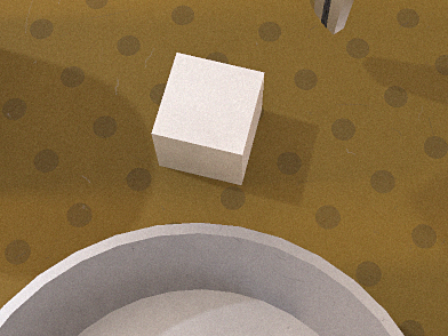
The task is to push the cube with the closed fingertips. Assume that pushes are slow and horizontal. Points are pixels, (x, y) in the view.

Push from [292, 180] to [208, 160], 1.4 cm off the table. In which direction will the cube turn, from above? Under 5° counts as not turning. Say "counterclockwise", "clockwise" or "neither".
clockwise
